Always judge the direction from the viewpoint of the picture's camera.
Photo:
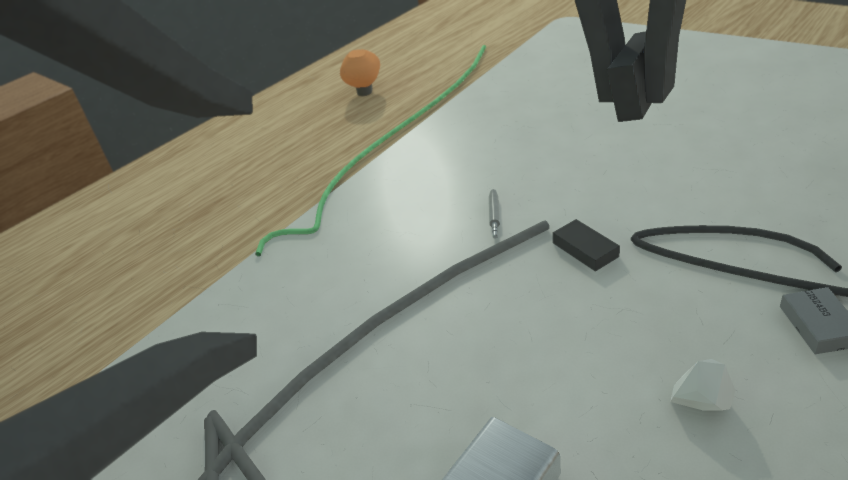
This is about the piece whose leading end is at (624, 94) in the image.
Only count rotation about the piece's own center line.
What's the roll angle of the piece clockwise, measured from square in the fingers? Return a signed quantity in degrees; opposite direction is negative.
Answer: -8

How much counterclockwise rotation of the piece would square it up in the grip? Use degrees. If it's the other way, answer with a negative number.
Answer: -8
